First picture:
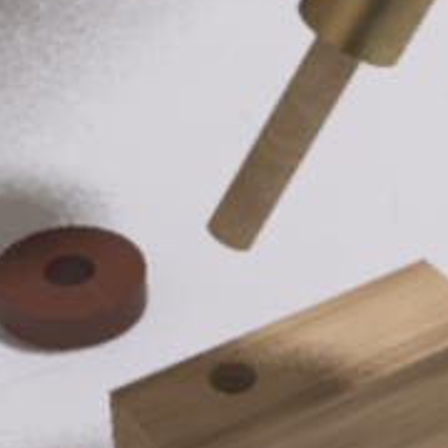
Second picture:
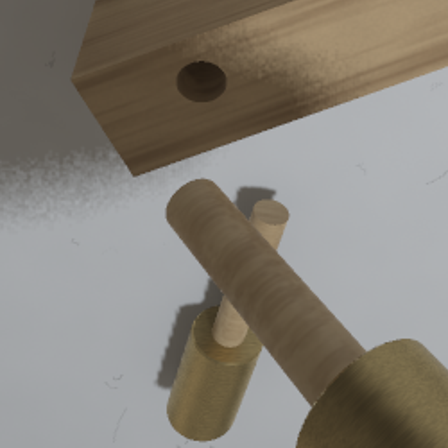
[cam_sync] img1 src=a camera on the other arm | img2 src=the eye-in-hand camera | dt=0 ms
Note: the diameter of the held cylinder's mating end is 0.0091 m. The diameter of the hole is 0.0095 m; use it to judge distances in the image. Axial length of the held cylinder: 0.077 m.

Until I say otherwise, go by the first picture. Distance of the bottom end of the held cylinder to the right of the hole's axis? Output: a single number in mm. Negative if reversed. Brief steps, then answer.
Tip at (228, 235), hole at (232, 377)
Gap along the axis ≈ 34.0 mm
Pushed straight in, it lands at (232, 377)
Its miss has a component of 0.1 px to the left
Scale that way ≈ 5.21 px/mm
Offset = 0.1 / 5.21 = 0.0 mm
Final answer: 0.0
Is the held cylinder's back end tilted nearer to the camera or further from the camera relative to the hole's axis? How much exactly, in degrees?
7° further
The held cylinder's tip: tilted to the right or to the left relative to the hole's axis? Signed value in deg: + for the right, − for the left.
-28
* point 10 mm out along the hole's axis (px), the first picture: (231, 337)
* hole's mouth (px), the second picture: (201, 82)
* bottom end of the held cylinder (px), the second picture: (193, 204)
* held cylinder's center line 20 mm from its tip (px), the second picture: (259, 282)
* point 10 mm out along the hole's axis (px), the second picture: (199, 113)
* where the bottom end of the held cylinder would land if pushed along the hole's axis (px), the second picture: (201, 81)
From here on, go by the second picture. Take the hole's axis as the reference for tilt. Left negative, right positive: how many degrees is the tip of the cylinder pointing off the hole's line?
-29°
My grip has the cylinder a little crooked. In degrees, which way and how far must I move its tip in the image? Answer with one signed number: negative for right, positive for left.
-29°
